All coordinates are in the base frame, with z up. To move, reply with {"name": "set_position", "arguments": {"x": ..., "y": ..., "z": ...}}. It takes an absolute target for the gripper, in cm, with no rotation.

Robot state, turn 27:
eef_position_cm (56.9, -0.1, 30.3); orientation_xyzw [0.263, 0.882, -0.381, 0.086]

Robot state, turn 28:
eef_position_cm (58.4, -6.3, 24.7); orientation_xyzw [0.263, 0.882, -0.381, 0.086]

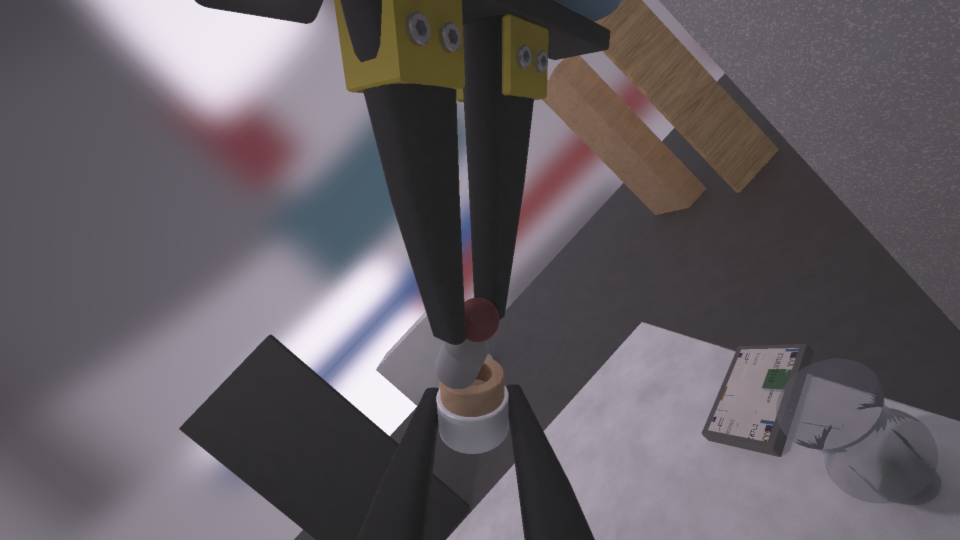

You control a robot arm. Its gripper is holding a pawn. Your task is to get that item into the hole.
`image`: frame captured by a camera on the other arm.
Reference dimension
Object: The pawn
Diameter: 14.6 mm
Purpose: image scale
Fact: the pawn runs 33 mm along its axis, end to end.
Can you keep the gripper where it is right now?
{"name": "set_position", "arguments": {"x": 58.4, "y": -6.3, "z": 24.7}}
